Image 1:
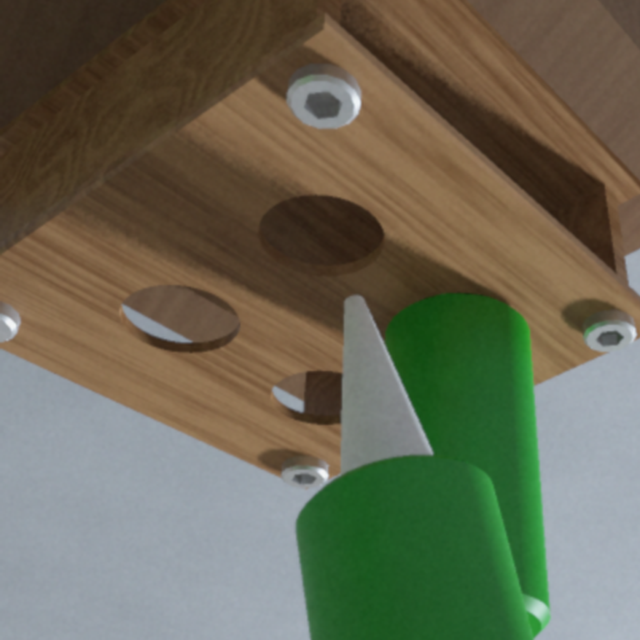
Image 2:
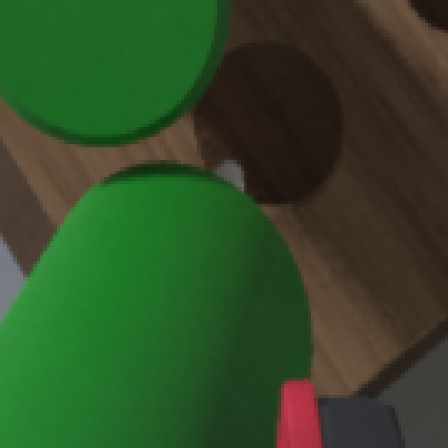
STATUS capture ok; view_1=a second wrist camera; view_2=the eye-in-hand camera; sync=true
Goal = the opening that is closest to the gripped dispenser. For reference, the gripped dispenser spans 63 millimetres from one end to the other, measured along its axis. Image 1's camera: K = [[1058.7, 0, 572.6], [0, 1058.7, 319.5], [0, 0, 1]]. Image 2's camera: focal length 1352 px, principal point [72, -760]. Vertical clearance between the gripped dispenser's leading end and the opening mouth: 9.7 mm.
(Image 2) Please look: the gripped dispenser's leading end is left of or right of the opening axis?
Left
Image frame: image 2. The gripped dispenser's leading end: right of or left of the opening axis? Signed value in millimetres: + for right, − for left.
-4.0
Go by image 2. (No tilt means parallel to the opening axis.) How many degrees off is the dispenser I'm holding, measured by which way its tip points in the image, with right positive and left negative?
11.0°
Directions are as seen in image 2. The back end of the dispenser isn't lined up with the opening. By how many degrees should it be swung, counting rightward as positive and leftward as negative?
+11.0°
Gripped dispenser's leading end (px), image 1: [354, 301]
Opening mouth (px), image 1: [322, 237]
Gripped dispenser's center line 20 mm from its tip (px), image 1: [387, 464]
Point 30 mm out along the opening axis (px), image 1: [303, 479]
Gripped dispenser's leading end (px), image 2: [230, 175]
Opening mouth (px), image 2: [269, 125]
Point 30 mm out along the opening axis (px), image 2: [302, 277]
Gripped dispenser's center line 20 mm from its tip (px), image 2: [189, 283]
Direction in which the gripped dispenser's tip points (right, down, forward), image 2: [0.25, 0.27, 0.93]
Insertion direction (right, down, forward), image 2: [0.06, 0.28, 0.96]
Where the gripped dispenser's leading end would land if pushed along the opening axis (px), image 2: [225, 133]
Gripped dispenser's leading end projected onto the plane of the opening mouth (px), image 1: [357, 231]
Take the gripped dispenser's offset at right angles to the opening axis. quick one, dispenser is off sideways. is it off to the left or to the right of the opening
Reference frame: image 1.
to the right
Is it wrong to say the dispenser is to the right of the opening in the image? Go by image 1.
No
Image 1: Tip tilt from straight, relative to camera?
2.4° away from the camera.
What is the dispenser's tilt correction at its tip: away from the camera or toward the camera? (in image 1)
The tip needs 2.4° toward the camera.
